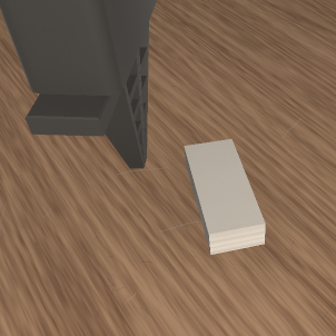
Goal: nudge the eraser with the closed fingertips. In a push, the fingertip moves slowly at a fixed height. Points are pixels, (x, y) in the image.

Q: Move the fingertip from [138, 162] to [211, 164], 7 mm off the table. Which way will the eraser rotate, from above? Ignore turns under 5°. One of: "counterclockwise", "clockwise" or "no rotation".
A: clockwise
